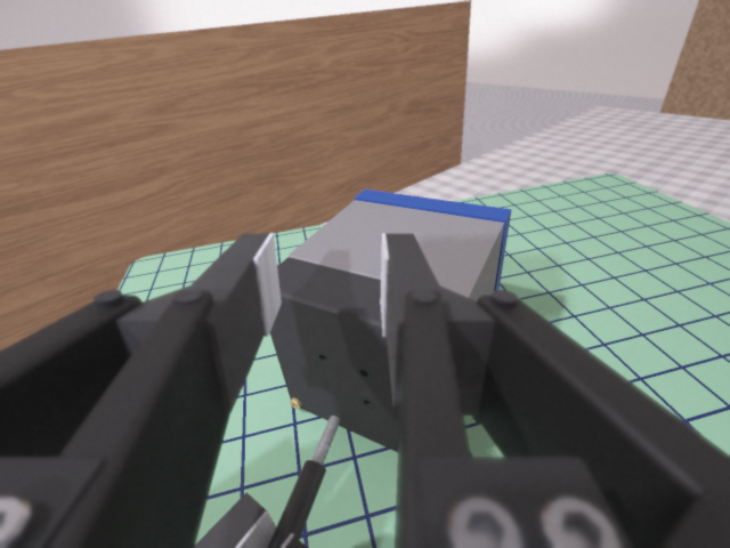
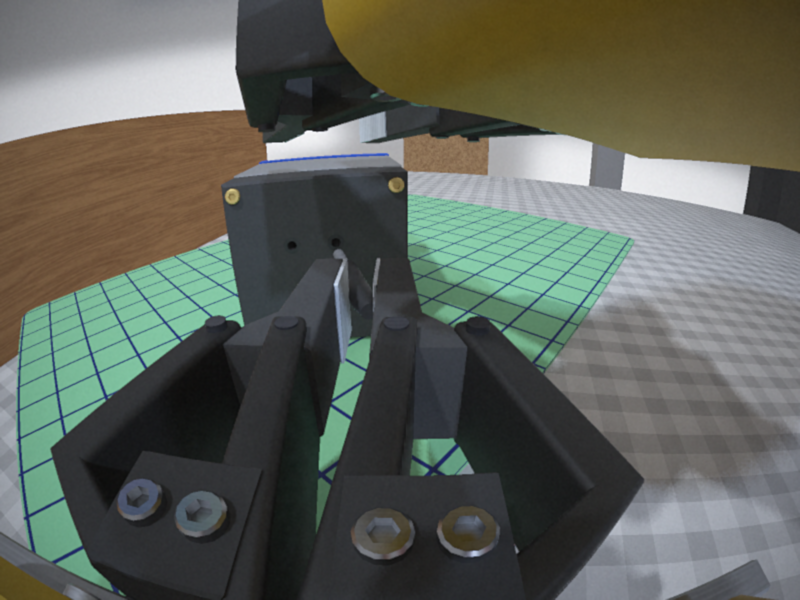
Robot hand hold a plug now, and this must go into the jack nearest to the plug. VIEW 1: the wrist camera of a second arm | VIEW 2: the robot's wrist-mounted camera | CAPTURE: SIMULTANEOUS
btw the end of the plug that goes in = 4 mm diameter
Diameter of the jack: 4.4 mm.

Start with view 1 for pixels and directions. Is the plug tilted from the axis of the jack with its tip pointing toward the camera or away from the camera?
away

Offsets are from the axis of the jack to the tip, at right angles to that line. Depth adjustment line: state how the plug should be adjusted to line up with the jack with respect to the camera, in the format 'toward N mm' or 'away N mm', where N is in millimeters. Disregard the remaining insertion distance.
away 3 mm

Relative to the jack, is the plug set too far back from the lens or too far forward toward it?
Too far forward toward the lens, 3 mm.

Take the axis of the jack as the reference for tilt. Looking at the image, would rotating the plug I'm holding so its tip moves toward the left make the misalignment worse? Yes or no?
Yes
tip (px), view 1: [335, 417]
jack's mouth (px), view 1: [363, 373]
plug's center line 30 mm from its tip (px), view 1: [299, 505]
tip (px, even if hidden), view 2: [338, 253]
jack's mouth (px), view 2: [336, 242]
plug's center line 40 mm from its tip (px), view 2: [361, 297]
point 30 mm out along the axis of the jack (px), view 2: [334, 266]
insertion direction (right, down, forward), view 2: [-0.14, -0.43, 0.89]
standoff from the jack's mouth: 24 mm
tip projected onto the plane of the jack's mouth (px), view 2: [338, 236]
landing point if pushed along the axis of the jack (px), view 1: [366, 370]

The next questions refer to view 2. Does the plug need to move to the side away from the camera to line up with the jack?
Yes

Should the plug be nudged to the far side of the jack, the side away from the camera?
Yes

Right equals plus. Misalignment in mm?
1 mm
